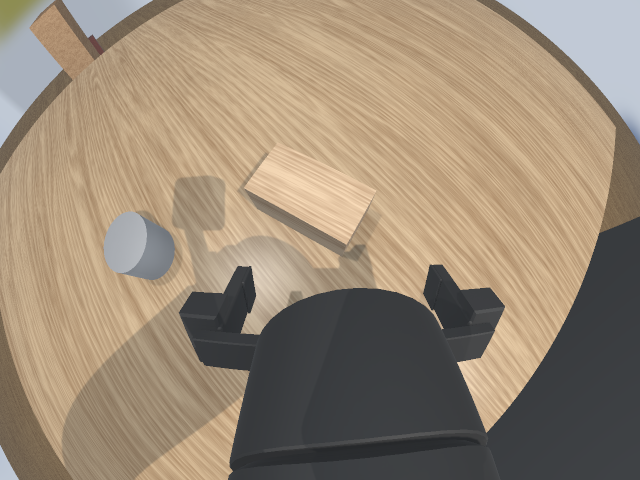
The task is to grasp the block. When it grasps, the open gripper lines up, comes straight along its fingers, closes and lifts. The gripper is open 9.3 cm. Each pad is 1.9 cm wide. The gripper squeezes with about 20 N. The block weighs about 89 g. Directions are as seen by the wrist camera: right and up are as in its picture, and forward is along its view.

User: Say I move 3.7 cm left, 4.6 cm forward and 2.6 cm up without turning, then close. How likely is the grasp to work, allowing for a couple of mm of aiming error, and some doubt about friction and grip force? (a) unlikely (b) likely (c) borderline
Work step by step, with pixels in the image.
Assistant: Open fingertips: (220, 233) and (350, 232)
Their height above the table: 3.0 cm
Way in: a finger hits the block at (352, 232).
Answer: a

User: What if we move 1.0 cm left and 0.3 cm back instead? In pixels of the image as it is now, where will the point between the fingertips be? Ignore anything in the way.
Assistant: (323, 282)

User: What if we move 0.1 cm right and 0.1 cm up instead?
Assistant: (344, 280)

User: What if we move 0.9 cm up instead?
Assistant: (341, 264)

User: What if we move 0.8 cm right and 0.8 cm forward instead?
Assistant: (354, 279)

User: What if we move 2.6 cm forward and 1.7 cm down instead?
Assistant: (338, 301)

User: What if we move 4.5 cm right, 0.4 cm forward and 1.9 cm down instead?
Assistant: (419, 310)

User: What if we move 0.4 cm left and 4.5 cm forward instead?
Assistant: (331, 271)
